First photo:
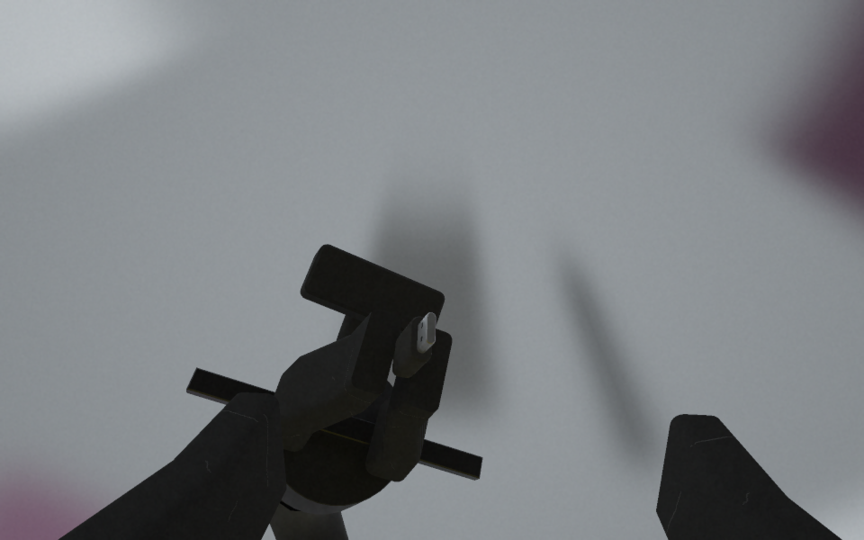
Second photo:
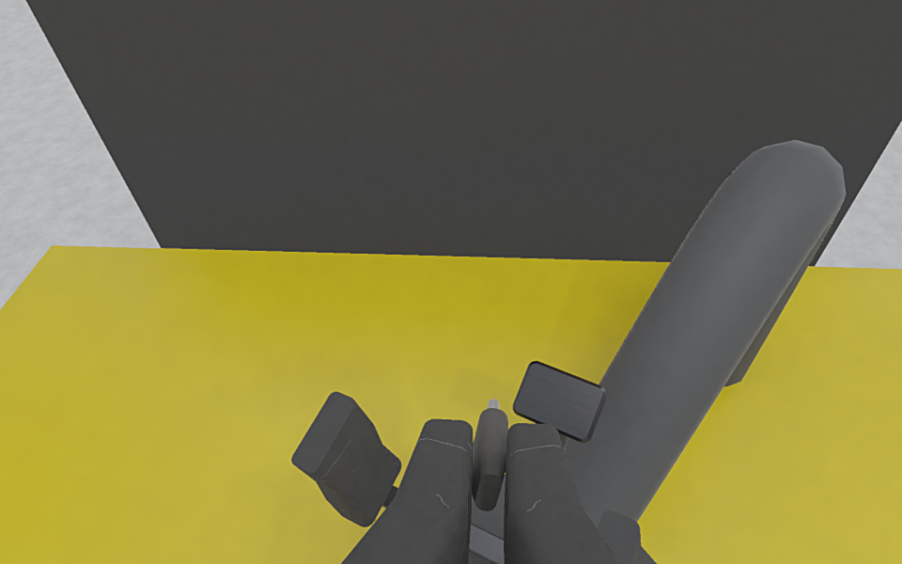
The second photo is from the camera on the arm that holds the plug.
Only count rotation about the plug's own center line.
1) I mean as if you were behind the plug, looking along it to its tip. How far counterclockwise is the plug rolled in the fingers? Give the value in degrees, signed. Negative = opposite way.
-10.5

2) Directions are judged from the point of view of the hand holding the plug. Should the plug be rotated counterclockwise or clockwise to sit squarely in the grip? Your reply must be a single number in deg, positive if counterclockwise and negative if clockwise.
10.5

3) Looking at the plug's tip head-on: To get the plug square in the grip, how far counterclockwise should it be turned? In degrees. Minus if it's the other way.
-10.5

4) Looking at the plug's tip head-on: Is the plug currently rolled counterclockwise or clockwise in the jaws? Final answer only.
counterclockwise
